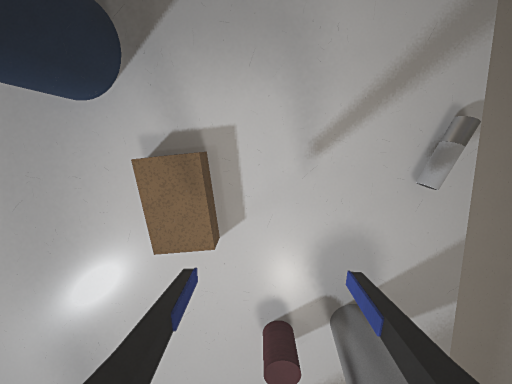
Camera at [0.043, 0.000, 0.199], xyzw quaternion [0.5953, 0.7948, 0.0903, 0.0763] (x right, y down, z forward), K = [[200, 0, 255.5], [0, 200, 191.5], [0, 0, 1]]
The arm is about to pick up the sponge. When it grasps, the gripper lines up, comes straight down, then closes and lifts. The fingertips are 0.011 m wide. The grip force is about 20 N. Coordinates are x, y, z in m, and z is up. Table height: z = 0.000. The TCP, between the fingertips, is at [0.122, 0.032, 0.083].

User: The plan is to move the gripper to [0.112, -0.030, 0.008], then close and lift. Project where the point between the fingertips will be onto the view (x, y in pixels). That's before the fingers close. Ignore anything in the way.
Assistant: [210, 203]

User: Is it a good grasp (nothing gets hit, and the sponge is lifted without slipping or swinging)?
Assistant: No
